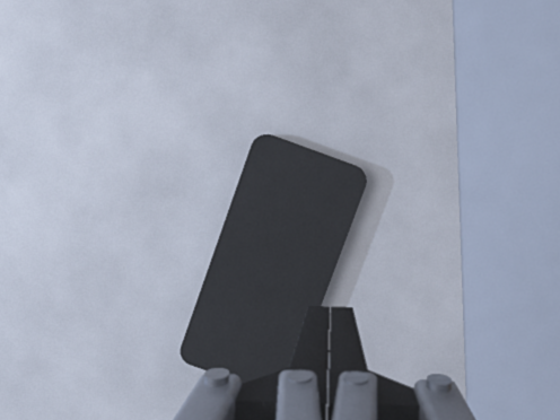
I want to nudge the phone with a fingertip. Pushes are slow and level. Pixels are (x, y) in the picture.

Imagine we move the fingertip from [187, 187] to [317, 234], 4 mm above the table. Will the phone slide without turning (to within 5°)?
No
